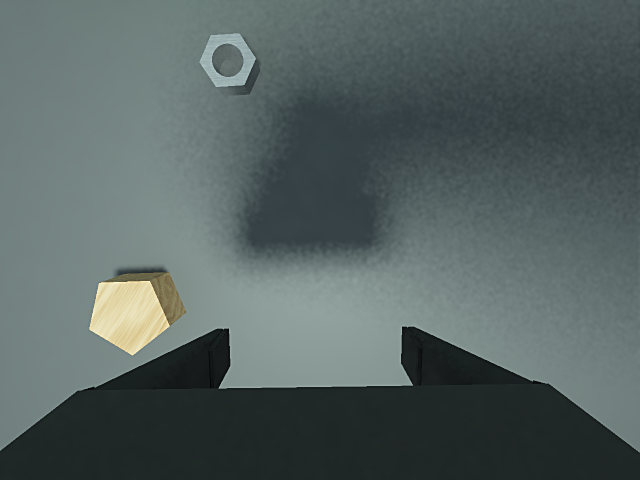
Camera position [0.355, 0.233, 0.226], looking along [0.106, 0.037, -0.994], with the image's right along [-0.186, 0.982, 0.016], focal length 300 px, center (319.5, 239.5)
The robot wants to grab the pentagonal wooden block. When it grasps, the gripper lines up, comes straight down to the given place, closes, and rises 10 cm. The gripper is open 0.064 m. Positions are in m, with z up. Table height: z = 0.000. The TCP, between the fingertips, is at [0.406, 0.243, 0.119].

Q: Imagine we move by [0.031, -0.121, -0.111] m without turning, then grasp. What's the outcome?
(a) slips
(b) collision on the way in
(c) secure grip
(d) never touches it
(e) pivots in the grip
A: c

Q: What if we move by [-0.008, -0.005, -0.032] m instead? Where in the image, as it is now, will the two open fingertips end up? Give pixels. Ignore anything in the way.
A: [241, 297] and [375, 296]

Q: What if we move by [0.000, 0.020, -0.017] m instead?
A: [287, 336] and [434, 334]

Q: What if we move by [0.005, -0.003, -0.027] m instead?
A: [239, 327] and [376, 326]

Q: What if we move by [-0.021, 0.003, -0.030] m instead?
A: [260, 275] and [398, 274]

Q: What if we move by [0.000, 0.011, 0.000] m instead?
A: [260, 352] and [430, 349]

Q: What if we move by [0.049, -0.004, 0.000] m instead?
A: [199, 462] and [363, 459]

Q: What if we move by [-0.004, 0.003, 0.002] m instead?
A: [237, 340] and [413, 338]

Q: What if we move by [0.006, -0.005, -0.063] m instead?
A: [249, 305] and [359, 304]
